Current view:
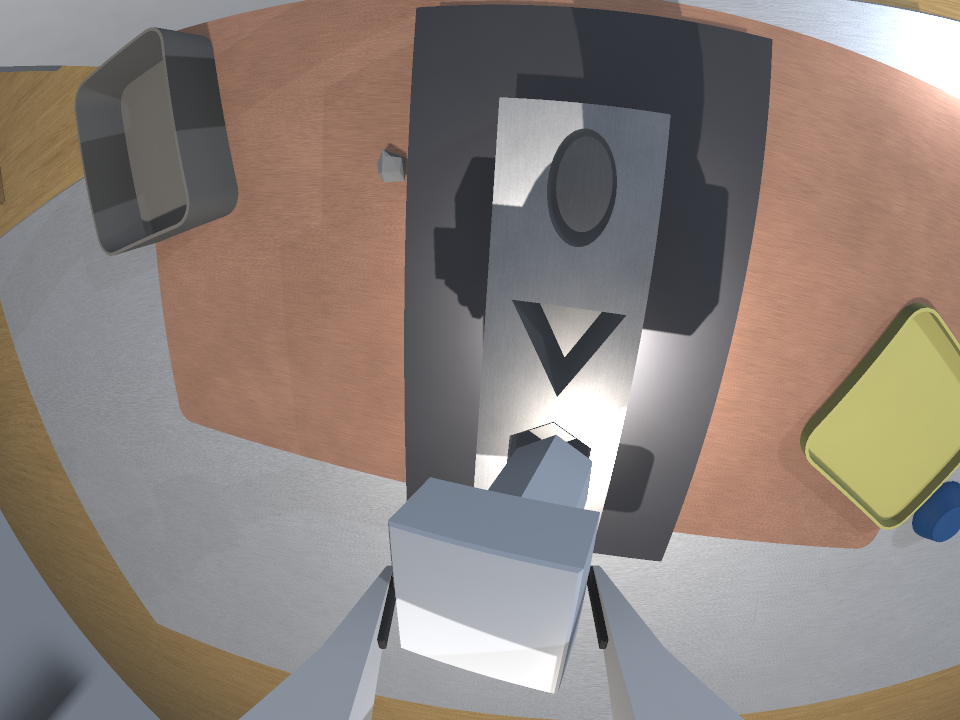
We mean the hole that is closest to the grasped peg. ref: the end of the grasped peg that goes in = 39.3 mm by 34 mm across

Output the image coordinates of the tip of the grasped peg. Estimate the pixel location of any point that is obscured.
[553, 473]
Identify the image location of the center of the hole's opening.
[547, 461]
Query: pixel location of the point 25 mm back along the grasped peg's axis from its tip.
[538, 501]
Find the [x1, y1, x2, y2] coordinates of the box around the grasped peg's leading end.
[518, 438, 589, 505]
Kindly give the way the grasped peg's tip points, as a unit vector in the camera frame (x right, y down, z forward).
[0.35, -0.26, 0.90]
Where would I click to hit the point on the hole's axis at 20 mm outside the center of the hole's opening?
[542, 487]
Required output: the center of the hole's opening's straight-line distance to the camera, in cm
22.6 cm
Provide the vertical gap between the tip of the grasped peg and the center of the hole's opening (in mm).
5.4
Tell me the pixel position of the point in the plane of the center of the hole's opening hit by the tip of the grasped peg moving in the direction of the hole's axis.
[554, 466]
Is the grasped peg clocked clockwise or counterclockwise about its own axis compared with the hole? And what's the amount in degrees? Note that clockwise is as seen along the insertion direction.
4° counterclockwise
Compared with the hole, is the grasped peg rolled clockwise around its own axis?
No
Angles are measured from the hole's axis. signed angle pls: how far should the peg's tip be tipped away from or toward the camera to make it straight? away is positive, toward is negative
-6°
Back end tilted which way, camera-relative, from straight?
Toward the camera.
